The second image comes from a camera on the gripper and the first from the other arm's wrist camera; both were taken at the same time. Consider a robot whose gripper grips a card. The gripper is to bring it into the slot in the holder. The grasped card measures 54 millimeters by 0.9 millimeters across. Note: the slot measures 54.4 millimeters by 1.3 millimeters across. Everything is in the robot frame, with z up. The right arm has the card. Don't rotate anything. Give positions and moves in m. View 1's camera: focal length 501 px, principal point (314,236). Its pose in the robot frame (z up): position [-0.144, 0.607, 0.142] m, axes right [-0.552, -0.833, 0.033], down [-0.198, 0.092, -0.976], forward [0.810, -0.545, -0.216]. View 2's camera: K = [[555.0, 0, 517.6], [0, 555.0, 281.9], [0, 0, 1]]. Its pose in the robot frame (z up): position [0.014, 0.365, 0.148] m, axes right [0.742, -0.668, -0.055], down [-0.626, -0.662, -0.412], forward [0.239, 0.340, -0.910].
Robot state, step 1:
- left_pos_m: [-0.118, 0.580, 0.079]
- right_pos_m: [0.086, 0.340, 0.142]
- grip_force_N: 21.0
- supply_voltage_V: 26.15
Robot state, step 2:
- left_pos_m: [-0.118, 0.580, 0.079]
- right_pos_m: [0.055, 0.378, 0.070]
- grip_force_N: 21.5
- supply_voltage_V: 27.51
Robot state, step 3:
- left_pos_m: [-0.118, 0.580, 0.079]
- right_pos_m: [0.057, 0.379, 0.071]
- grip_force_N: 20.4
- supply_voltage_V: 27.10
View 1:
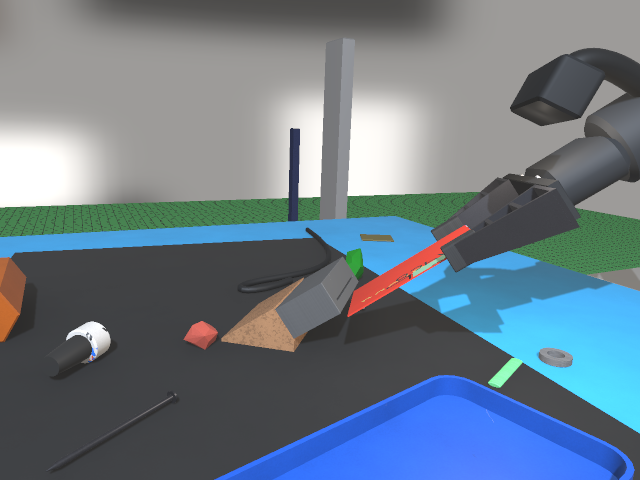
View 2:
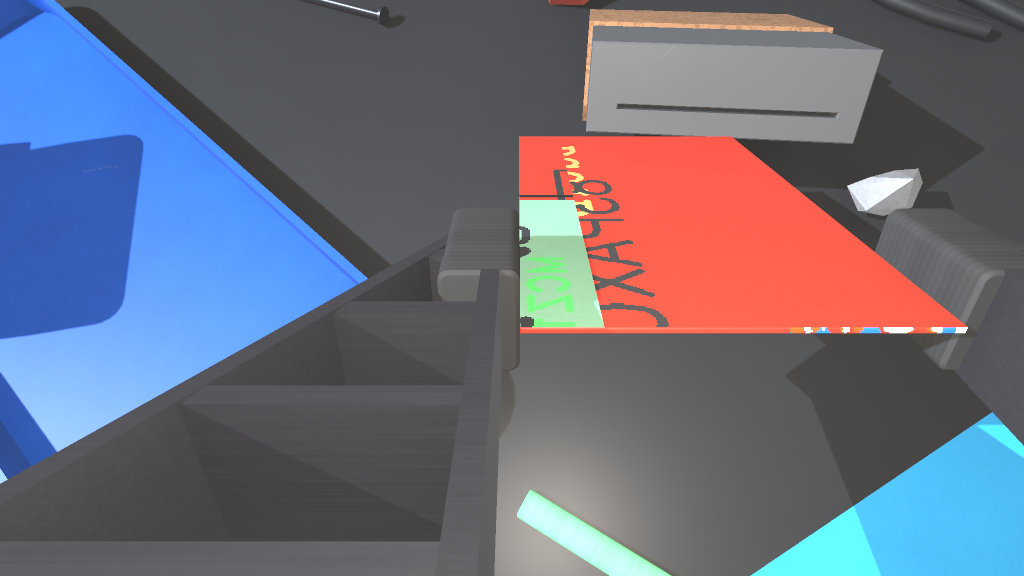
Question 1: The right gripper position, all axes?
[0.057, 0.379, 0.071]
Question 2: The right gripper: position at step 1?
[0.086, 0.340, 0.142]
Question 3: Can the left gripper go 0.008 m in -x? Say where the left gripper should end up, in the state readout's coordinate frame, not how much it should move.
[-0.126, 0.580, 0.079]
